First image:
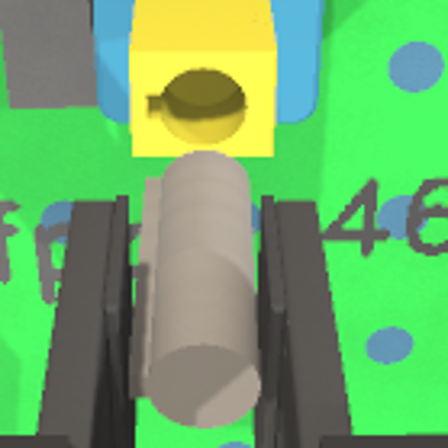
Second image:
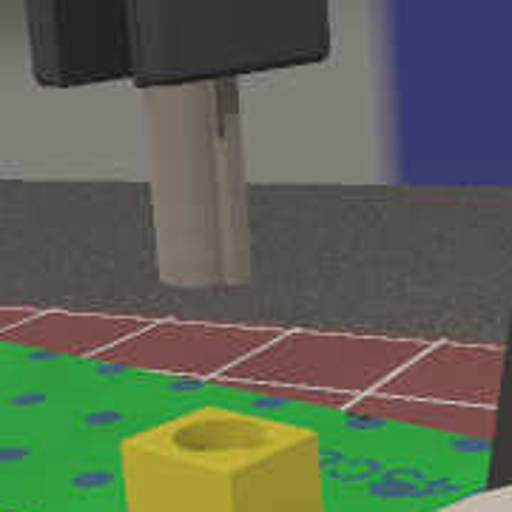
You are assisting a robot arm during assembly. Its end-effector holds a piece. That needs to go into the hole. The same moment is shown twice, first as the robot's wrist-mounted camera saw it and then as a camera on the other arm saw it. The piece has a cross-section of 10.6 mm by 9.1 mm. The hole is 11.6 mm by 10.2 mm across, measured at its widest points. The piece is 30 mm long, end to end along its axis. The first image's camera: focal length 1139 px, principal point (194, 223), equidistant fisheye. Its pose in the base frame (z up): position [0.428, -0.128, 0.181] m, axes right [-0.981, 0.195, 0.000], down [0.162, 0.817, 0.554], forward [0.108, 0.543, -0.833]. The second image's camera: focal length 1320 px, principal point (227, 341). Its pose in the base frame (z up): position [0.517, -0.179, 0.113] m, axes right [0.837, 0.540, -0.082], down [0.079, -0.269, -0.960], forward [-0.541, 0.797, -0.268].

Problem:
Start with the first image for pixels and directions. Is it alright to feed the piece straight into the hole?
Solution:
Yes. It's lined up and straight, so guide it straight in.

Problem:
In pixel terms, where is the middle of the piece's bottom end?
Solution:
(205, 188)

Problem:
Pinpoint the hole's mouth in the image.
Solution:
(203, 107)

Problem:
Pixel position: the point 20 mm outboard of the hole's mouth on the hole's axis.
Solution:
(204, 200)

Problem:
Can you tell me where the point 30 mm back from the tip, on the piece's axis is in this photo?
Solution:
(203, 385)

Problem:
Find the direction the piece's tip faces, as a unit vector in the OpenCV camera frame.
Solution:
[0.01, -0.55, 0.83]

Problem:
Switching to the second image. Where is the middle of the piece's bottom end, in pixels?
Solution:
(202, 275)

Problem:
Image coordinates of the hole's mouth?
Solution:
(218, 434)

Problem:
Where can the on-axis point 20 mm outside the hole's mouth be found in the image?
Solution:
(202, 255)

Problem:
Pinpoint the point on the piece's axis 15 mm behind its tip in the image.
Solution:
(191, 133)

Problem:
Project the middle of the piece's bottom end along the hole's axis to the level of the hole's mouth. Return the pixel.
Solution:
(217, 434)

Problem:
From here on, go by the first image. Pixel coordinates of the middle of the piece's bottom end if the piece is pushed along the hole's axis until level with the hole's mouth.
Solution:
(203, 106)
